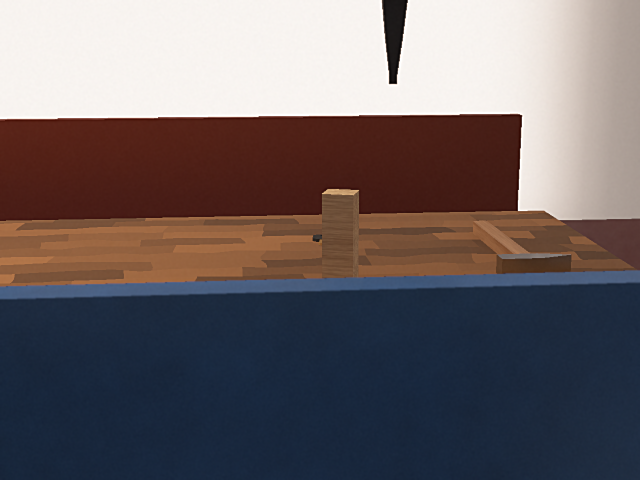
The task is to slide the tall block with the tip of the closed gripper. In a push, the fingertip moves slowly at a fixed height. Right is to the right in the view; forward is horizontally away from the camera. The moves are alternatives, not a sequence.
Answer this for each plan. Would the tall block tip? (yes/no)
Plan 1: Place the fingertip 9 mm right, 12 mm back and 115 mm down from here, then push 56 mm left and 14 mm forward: yes
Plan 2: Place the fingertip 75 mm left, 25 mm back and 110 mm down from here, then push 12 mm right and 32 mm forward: yes
